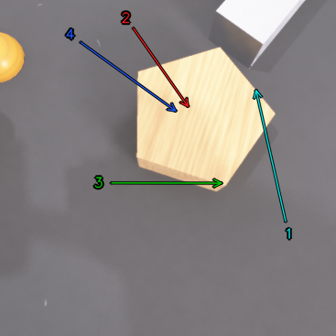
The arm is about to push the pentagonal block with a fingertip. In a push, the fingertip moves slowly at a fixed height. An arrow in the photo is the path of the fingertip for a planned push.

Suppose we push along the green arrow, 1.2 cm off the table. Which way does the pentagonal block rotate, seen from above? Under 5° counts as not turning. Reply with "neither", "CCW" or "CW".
CCW
